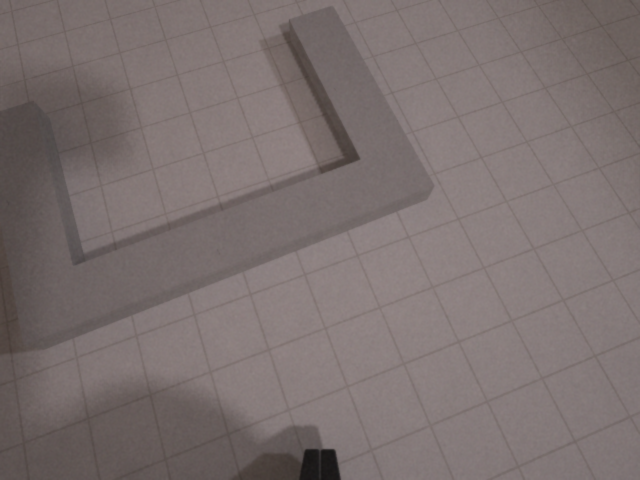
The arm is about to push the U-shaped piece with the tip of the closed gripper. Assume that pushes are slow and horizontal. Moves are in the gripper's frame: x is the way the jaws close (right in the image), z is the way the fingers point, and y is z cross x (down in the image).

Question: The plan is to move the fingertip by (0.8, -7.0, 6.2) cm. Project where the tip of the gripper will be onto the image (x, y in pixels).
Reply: (345, 160)

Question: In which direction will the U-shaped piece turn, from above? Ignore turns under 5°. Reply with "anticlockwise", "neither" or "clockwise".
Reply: anticlockwise

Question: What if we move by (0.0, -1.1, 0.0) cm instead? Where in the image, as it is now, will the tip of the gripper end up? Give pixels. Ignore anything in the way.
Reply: (320, 435)

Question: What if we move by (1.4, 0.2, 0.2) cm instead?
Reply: (371, 463)
